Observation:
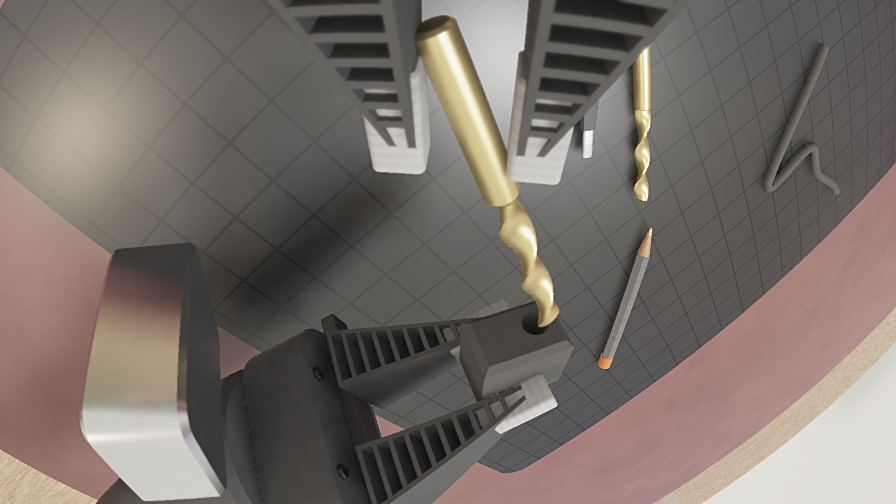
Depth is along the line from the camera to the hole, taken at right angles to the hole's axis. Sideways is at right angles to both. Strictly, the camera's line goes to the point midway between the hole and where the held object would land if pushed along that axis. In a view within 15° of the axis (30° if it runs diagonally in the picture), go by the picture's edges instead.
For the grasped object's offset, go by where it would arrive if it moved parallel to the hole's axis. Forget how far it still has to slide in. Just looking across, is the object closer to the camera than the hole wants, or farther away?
closer
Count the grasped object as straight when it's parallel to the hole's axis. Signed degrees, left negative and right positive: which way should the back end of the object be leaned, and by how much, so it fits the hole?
+20°
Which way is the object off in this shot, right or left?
It's off to the right.
